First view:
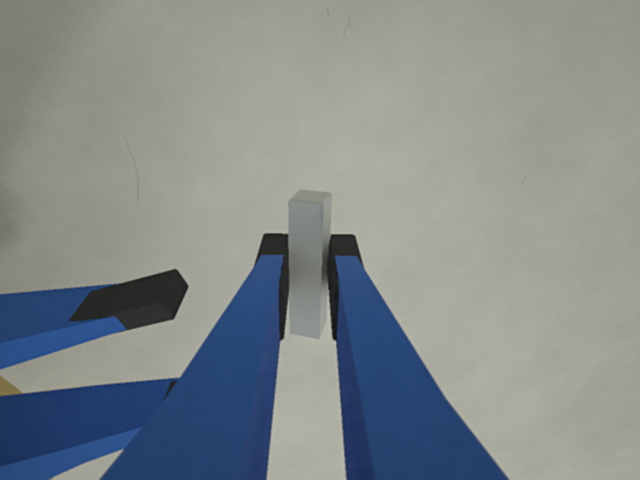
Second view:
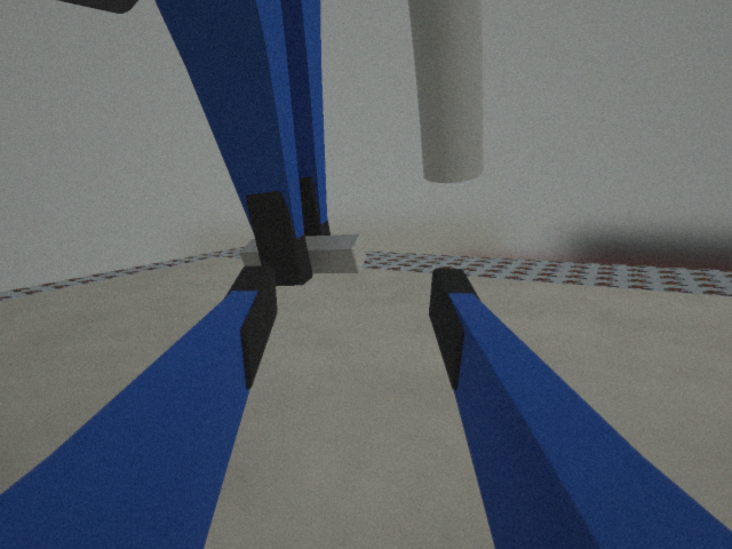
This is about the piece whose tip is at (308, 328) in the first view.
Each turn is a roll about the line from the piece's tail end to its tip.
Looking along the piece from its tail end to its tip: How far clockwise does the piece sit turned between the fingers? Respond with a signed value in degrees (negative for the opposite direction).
16
